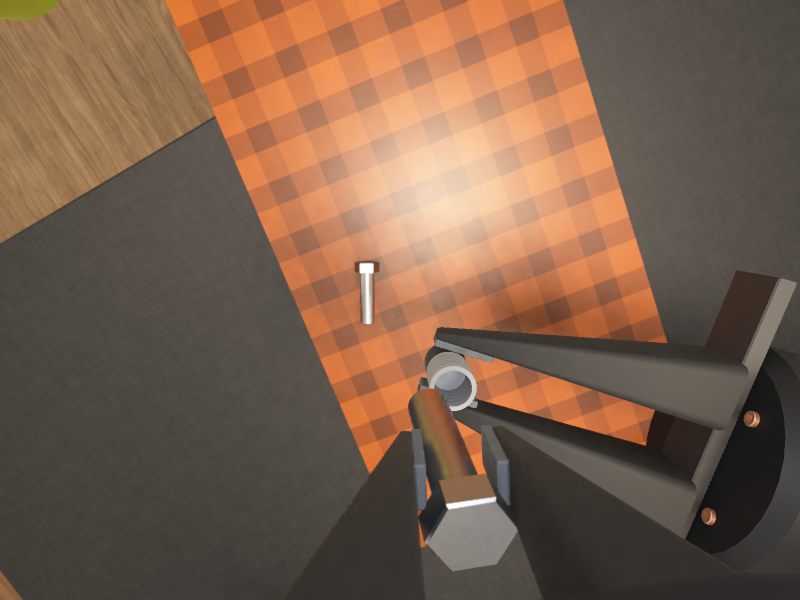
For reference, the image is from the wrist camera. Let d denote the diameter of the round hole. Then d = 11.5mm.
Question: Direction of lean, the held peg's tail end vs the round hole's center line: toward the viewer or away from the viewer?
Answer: away
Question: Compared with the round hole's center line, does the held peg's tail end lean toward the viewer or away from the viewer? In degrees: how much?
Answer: away, 10.9 degrees
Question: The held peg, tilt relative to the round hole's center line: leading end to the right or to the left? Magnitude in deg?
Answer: left, 4.6 degrees
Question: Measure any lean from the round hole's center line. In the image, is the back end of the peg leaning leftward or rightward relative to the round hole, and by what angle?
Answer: Rightward, 4.6°
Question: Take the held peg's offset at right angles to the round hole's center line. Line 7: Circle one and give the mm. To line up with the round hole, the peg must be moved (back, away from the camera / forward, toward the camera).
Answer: Back, away from the camera, 2.6 mm
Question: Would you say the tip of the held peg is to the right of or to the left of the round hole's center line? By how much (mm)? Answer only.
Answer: left, 8.5 mm
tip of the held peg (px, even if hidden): [426, 403]
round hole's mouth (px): [453, 388]
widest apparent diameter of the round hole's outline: 38 px
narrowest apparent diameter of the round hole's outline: 36 px
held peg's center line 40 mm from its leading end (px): [462, 504]
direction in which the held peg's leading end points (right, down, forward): [-0.12, -0.33, 0.94]
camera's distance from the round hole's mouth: 16.1 cm
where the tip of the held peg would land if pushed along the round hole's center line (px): [423, 387]
